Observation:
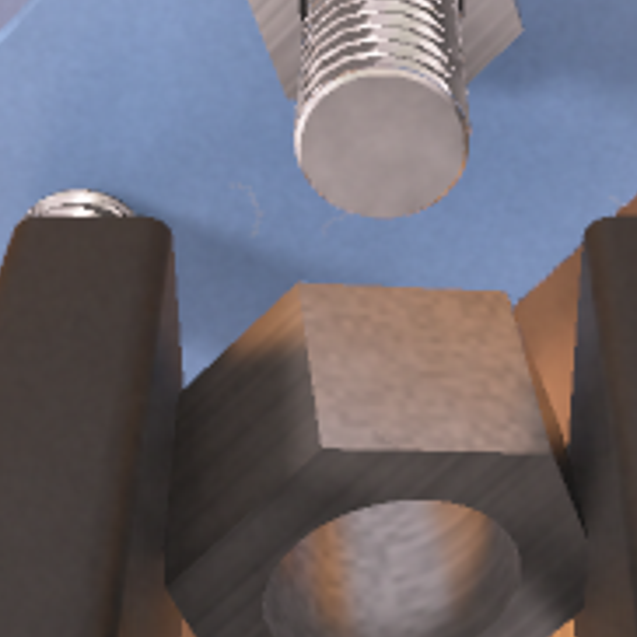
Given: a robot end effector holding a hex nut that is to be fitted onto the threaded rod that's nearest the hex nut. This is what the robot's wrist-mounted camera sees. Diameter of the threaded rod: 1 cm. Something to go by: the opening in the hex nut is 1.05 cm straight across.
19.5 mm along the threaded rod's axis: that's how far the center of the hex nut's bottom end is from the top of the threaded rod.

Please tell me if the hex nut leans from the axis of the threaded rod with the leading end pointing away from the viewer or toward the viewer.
toward
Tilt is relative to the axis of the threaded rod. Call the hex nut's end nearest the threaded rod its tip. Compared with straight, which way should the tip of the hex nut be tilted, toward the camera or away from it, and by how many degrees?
Away from the camera, 9°
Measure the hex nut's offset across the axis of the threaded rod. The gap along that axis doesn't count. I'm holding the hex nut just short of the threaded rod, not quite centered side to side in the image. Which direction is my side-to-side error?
Leftward.
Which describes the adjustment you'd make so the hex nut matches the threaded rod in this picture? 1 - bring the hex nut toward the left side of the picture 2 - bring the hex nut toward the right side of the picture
2
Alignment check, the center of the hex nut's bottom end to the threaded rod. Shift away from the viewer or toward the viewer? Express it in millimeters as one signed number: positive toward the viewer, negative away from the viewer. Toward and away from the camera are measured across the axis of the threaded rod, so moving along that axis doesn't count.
0.9
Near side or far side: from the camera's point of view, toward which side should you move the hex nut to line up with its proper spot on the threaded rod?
Near side
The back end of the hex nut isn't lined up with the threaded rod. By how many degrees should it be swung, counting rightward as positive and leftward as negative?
-9°
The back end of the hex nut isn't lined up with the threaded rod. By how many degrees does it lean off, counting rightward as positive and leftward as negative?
+9°
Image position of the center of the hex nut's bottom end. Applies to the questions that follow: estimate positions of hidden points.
[362, 413]
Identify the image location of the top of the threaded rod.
[382, 146]
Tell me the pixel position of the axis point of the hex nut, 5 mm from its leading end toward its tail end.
[379, 512]
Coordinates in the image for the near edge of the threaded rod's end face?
[382, 70]
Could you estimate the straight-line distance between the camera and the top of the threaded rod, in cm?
10.0 cm
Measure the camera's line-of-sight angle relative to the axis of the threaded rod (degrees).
33
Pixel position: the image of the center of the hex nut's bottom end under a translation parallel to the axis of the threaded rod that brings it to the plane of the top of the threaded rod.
[365, 161]
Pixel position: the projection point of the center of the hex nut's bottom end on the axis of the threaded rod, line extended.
[383, 397]
